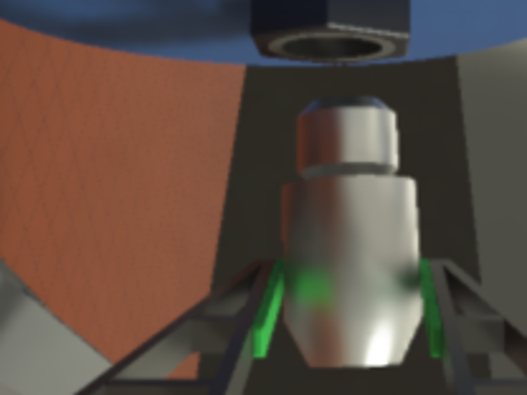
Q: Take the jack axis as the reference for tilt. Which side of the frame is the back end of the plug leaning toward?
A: Right

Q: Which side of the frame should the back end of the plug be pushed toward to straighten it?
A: Left

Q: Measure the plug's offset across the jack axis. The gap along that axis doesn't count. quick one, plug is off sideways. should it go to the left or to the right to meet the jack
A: to the left

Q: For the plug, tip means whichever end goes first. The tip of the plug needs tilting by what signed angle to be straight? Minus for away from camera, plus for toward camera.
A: +3°

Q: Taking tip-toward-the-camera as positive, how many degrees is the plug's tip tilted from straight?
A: -3 degrees

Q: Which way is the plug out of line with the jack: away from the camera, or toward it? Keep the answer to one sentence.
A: It is out of line away from the camera.

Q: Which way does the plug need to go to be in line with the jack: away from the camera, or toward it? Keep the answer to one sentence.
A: It needs to go toward the camera.

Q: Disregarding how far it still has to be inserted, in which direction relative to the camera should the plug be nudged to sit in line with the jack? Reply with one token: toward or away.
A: toward
